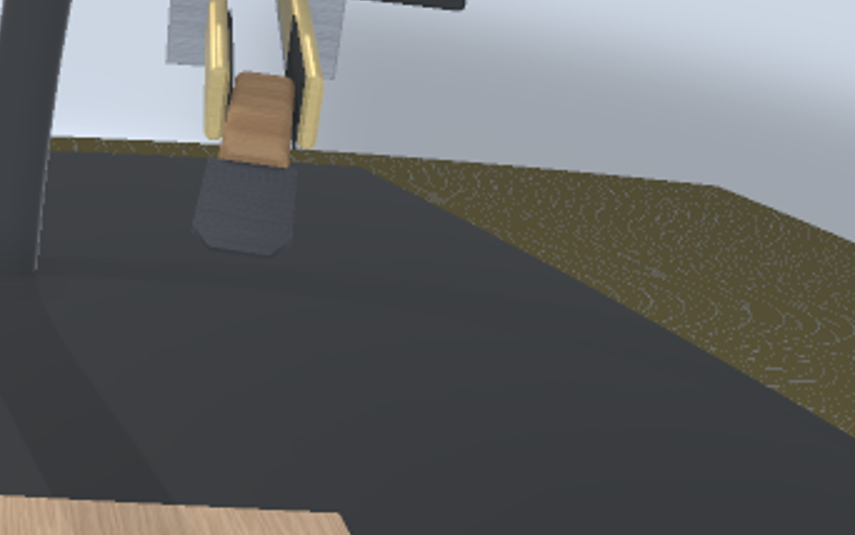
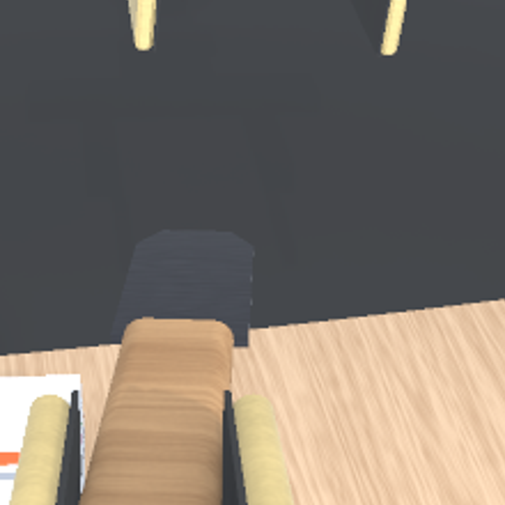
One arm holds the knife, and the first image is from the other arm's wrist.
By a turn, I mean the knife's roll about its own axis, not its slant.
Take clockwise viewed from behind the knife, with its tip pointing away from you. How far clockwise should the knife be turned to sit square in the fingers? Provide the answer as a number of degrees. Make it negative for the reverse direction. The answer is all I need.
+0.6
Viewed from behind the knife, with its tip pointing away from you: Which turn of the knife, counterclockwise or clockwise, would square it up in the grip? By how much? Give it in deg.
Clockwise, 0.6°
